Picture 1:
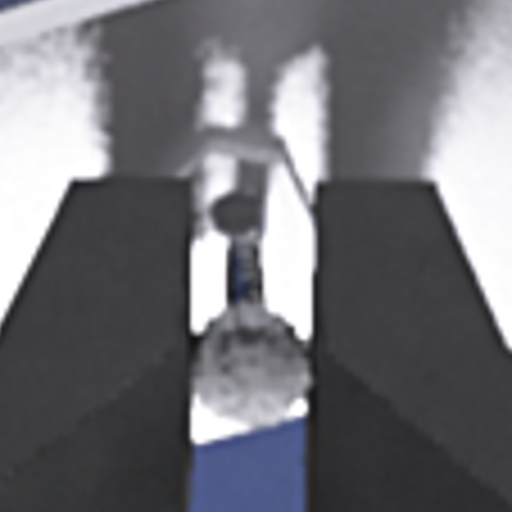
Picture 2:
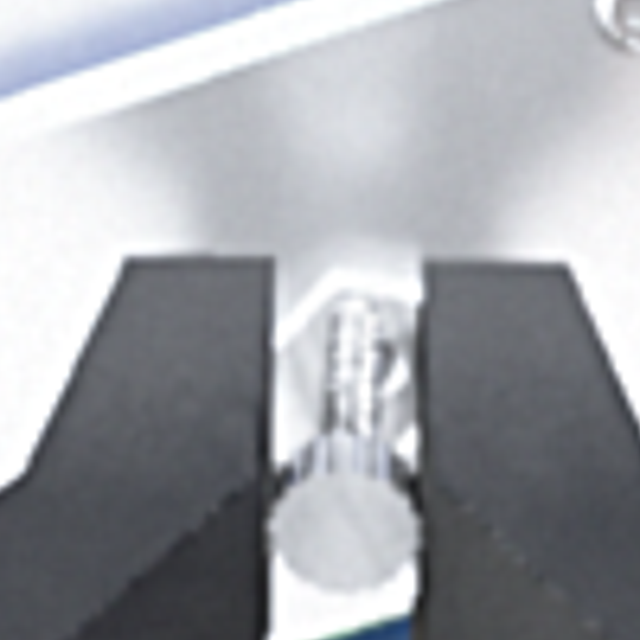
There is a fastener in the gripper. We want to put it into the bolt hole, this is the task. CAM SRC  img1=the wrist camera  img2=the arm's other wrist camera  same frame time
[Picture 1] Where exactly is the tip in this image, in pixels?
[243, 253]

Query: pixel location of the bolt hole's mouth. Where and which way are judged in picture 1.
[235, 216]

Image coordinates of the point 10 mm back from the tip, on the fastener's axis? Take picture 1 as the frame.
[246, 322]

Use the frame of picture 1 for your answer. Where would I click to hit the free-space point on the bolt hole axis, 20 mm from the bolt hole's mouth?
[228, 388]

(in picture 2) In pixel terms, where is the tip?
[356, 322]

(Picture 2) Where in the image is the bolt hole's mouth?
[366, 365]

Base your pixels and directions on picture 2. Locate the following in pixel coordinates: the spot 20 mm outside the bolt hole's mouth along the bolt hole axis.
[368, 596]

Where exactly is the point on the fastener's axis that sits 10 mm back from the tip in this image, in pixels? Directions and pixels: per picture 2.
[349, 438]

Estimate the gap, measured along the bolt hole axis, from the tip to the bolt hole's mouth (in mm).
0.3

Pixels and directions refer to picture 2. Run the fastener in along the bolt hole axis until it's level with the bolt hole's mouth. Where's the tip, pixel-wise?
[356, 319]

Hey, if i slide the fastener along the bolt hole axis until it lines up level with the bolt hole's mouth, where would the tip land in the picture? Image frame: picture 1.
[243, 251]

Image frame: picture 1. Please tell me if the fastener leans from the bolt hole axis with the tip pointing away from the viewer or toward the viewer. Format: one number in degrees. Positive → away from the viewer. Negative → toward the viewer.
5

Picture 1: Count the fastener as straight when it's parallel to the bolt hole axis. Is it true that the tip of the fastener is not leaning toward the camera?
Yes

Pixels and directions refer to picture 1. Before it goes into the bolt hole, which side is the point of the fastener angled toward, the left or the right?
It's angled toward the left.

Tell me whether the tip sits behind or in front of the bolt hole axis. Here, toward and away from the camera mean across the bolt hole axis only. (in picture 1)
behind

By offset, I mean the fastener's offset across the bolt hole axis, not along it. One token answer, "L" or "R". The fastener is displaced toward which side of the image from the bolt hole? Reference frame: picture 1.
R
